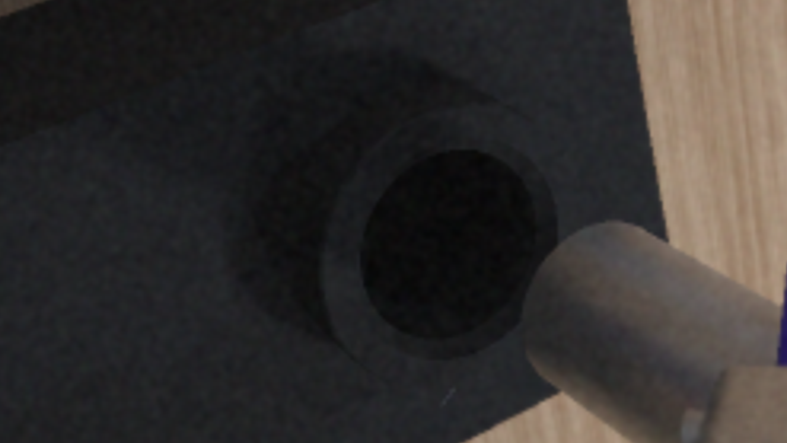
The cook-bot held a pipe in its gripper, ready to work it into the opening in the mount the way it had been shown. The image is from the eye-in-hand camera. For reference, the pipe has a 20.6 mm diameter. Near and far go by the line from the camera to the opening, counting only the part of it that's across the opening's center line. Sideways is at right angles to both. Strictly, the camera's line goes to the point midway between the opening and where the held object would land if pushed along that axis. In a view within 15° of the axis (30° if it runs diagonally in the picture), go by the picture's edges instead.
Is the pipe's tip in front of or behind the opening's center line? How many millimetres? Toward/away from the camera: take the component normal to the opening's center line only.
7.2 mm behind
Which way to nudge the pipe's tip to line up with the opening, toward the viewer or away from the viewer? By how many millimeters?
7.2 mm toward
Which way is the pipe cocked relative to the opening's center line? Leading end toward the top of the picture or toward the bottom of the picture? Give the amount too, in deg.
0.0°
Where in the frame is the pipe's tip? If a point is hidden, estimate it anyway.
(598, 307)
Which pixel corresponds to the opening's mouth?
(458, 251)
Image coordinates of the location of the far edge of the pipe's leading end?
(653, 344)
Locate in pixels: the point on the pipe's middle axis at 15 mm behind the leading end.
(674, 356)
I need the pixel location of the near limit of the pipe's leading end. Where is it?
(539, 266)
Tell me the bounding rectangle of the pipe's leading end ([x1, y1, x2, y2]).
[521, 221, 671, 389]
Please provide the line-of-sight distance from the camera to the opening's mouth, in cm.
19.2 cm
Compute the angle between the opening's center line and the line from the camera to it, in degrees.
34.8
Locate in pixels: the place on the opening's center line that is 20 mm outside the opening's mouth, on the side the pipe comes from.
(542, 310)
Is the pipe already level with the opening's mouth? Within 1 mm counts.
no
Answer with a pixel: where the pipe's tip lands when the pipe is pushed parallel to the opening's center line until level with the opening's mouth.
(515, 252)
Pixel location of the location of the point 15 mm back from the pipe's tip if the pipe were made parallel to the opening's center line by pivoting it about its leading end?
(674, 356)
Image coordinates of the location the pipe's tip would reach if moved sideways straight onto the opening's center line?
(539, 307)
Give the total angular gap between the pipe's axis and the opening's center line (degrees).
0.0
